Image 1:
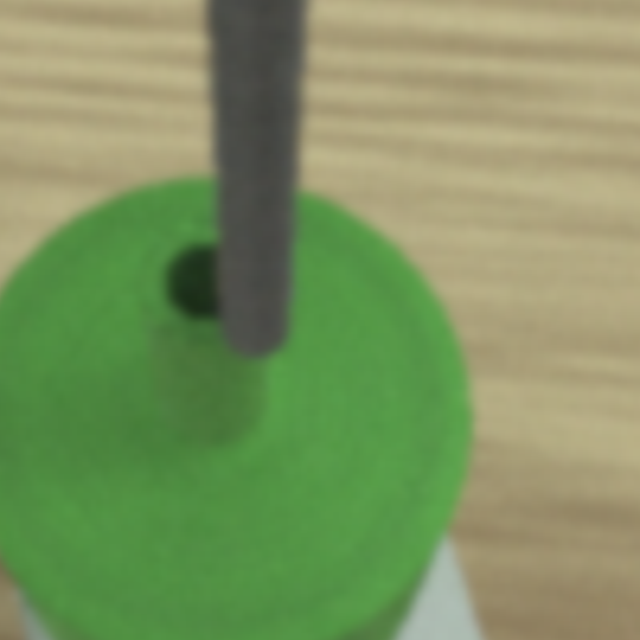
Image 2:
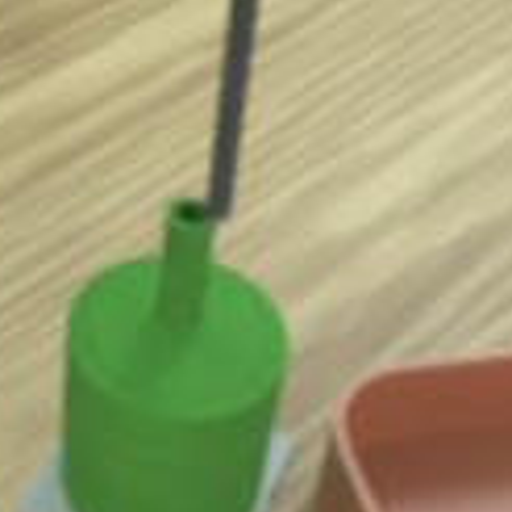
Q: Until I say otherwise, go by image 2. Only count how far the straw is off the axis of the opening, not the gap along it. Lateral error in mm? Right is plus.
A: 5.5 mm
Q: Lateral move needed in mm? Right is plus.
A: -5.5 mm
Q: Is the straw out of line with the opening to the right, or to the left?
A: right
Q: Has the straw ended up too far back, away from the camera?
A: Yes
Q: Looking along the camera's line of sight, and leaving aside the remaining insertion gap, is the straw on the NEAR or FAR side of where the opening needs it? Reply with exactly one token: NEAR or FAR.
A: FAR
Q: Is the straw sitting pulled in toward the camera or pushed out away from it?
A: Pushed out away from the camera, 1.4 mm.
